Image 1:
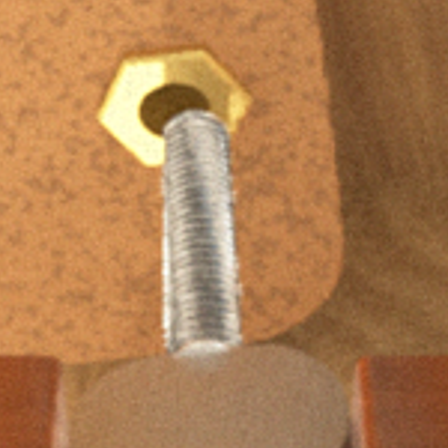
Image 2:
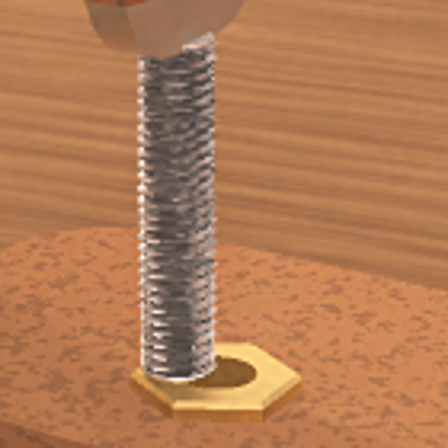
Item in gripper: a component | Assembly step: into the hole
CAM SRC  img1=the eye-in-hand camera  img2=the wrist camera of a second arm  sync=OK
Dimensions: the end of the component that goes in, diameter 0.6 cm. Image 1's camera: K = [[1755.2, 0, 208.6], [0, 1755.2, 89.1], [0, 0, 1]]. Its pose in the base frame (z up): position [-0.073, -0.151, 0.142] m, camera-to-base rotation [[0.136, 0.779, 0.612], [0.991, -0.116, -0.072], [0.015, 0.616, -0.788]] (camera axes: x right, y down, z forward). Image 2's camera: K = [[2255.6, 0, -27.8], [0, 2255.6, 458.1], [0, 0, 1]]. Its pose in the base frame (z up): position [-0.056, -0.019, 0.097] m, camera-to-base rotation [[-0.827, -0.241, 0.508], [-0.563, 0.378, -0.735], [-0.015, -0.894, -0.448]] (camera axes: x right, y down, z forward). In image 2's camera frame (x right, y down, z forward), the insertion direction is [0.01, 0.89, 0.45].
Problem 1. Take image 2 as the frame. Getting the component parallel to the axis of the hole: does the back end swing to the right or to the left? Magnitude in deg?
2 deg right
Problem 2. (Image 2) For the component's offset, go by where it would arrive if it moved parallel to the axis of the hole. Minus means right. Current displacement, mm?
3.0 mm
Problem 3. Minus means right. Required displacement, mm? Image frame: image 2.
-3.0 mm
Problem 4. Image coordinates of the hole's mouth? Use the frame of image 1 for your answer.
[174, 112]
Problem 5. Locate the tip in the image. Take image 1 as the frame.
[196, 135]
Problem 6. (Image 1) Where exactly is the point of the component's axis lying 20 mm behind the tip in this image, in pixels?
[203, 301]
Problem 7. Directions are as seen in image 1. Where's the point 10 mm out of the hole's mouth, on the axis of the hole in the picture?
[174, 188]
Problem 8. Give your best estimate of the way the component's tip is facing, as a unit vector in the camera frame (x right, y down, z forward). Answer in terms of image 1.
[-0.03, -0.63, 0.77]
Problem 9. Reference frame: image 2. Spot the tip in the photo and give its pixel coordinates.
[178, 369]
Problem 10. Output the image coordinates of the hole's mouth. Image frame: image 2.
[216, 372]
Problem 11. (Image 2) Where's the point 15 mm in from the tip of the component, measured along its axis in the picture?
[176, 190]
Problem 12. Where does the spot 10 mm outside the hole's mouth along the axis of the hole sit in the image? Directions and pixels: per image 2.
[220, 254]
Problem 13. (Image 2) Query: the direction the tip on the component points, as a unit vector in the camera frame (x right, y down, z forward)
[0.05, 0.89, 0.45]
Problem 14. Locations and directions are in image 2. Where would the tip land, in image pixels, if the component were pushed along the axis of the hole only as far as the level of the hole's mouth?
[177, 371]
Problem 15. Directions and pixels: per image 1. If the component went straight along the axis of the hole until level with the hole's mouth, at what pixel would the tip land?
[196, 133]
